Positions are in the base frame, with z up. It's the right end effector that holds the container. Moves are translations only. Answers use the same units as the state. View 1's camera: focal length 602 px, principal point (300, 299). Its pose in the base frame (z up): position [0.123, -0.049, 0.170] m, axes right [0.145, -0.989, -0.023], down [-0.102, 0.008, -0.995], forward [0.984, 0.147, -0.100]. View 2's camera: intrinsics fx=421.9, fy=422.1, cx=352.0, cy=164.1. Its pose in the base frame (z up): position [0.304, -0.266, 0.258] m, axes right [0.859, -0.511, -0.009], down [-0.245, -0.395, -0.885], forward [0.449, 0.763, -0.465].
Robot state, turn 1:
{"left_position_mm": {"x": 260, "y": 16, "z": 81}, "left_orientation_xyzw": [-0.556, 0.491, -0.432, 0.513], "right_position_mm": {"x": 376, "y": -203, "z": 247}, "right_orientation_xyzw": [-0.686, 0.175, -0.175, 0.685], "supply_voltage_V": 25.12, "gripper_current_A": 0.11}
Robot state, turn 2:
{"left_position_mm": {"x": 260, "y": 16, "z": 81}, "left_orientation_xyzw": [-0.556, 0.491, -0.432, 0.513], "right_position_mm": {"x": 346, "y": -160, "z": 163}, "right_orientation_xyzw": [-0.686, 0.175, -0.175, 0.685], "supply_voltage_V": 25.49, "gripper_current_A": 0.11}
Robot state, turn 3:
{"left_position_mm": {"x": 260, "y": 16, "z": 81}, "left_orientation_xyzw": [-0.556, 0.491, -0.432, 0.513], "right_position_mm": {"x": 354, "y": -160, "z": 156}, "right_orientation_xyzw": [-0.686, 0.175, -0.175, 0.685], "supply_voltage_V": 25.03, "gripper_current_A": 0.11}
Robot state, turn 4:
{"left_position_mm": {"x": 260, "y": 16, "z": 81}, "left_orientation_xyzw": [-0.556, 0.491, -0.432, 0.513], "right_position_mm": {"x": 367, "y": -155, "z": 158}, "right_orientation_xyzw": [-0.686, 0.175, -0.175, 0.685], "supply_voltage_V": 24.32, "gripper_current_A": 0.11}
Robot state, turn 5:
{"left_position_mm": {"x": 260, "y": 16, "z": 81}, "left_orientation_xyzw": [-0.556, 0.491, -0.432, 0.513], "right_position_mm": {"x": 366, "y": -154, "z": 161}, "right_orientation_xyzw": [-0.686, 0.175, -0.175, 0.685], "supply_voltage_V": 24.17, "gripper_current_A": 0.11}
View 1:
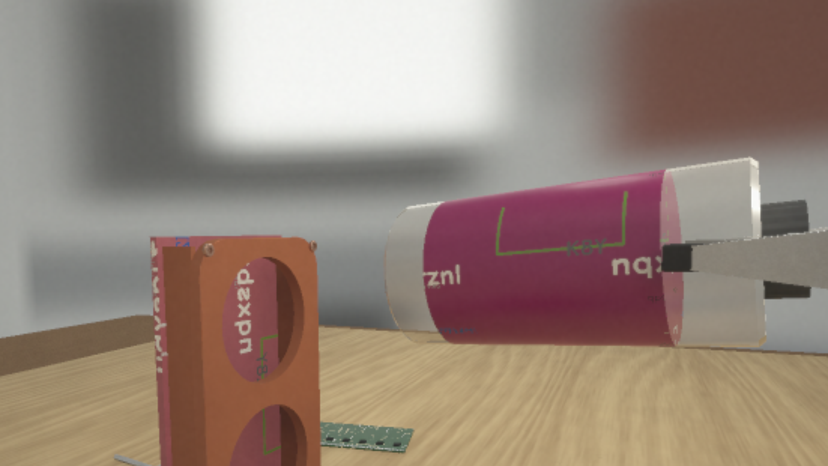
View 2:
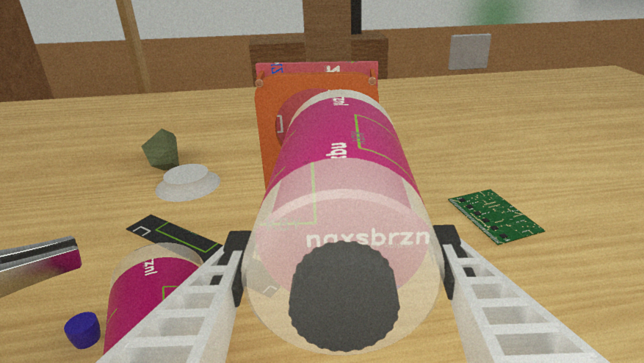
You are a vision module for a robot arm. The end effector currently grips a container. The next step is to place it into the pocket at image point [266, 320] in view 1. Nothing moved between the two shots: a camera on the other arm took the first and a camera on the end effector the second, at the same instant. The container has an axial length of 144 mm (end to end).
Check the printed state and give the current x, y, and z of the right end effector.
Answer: {"x": 366, "y": -154, "z": 161}

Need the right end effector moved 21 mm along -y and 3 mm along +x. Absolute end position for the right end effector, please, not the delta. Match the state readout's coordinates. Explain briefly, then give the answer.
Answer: Now at {"x": 366, "y": -154, "z": 161}
Move by {"x": 3, "y": -21, "z": 0}
x: 366 + 3 = 369
y: -154 - 21 = -175
z: 161 + 0 = 161
So: {"x": 369, "y": -175, "z": 161}
